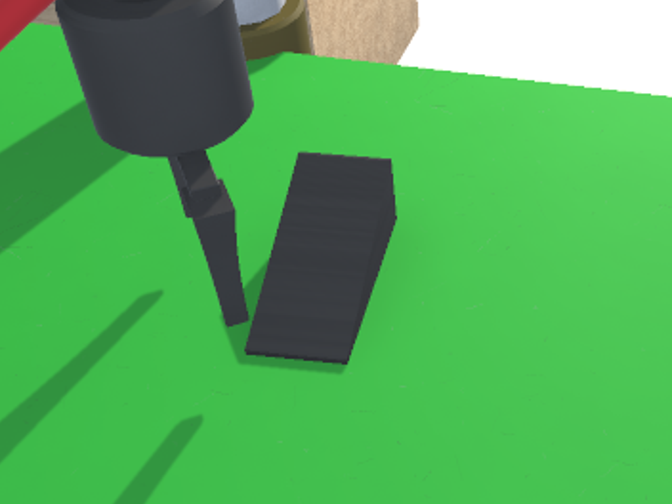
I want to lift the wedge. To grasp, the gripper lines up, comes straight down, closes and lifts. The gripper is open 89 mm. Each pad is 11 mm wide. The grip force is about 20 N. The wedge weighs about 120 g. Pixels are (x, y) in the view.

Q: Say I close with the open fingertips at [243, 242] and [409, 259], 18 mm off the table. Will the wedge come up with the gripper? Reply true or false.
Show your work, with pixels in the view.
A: Way in: clear.
The fingers overlap it by 8 mm from their tips.
Width at the pads: 51 mm
Once gripped, the pads press on it head-on.
Weight: about 120 g
Center of mass: [331, 241], 12 mm horizontally from the middle of where it's gripped
The pads can hold that.
Answer: true
